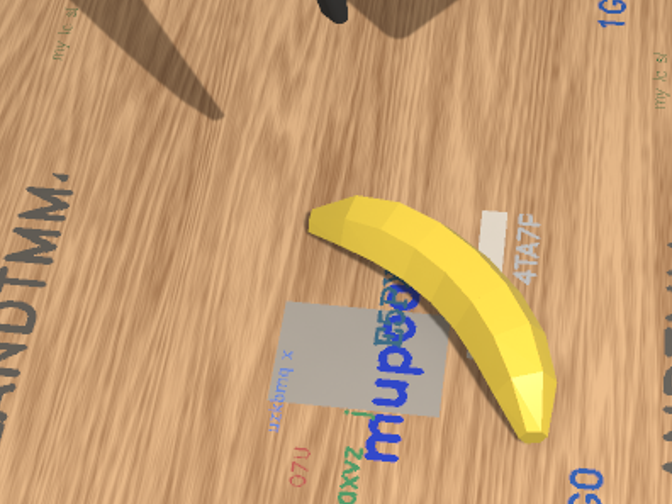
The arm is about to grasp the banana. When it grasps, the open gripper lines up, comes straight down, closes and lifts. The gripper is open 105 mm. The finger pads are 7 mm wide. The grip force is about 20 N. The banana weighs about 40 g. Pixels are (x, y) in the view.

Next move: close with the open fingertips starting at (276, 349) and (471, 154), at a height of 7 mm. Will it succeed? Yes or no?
Yes
